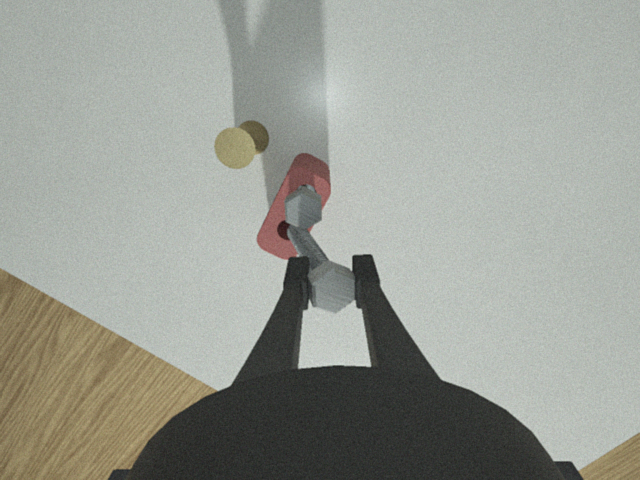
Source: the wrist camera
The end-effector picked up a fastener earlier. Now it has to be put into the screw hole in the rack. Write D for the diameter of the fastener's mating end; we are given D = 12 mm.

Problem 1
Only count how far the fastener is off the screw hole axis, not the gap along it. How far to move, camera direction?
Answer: 1.3 mm away from the camera.

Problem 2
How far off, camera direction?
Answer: 1.3 mm too close to the camera.

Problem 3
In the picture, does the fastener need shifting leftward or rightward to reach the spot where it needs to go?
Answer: It needs shifting leftward.

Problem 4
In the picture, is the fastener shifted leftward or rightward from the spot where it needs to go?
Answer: It's shifted rightward.

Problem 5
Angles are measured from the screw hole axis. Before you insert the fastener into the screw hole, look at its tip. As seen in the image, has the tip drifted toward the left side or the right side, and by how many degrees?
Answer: The left side, 15 degrees

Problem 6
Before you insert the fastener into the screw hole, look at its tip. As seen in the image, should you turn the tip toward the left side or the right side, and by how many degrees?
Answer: The right side, 15 degrees

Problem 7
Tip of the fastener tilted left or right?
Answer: Left

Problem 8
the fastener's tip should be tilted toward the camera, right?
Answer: yes

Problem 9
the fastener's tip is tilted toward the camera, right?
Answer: no

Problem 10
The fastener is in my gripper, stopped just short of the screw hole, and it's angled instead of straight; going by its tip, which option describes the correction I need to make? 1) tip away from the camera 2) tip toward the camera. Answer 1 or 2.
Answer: 2
